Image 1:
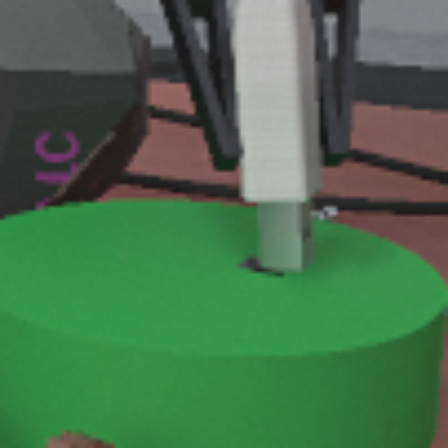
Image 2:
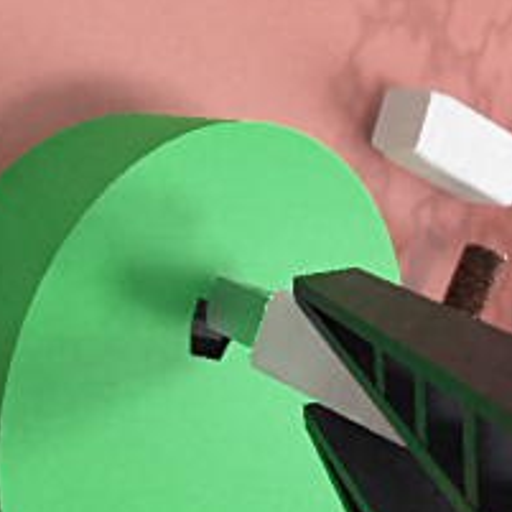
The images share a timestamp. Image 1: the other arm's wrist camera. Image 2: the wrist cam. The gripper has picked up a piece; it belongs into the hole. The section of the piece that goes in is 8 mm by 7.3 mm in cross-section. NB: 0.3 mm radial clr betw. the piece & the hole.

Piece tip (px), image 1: [287, 266]
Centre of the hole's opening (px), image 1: [265, 265]
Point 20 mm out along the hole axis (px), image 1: [272, 150]
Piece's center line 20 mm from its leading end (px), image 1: [280, 148]
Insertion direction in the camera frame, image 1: [-0.02, 0.98, 0.19]
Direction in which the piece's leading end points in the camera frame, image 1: [0.07, 0.99, 0.08]
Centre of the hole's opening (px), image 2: [212, 330]
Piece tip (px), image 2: [228, 304]
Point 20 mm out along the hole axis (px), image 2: [332, 365]
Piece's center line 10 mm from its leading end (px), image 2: [280, 328]
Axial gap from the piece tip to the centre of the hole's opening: 0.7 mm
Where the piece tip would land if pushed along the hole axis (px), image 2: [224, 303]
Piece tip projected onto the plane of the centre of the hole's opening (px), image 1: [286, 270]
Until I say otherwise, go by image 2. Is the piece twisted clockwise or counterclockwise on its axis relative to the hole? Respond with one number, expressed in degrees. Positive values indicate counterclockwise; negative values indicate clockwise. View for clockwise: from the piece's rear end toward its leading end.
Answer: 0
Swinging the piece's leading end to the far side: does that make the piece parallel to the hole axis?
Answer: No
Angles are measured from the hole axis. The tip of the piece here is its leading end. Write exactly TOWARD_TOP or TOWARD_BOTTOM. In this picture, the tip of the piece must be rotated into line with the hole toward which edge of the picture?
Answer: TOWARD_BOTTOM
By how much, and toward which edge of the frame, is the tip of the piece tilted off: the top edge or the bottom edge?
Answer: 8° toward the top edge
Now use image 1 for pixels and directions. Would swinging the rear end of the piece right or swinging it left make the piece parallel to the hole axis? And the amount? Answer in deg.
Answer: 6° right
